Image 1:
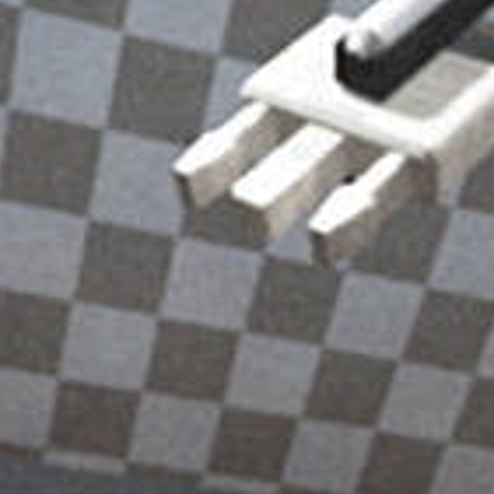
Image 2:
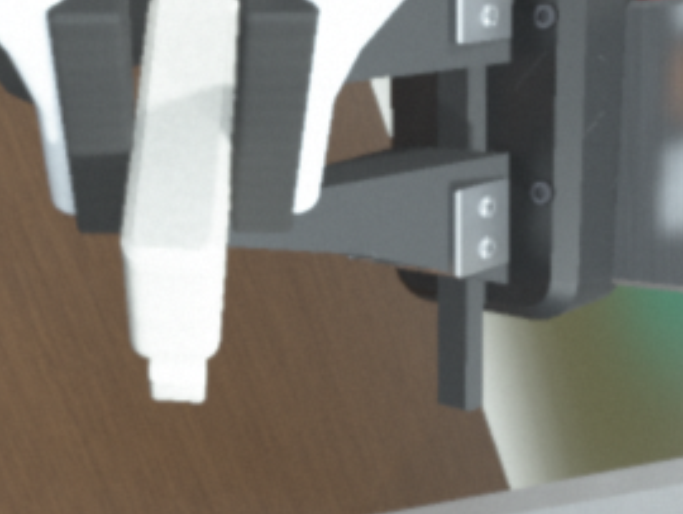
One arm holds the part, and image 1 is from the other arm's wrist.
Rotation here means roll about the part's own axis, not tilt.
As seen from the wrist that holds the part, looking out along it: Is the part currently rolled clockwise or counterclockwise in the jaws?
clockwise

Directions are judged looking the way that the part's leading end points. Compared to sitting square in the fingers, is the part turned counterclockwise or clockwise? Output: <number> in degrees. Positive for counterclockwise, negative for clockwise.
-5
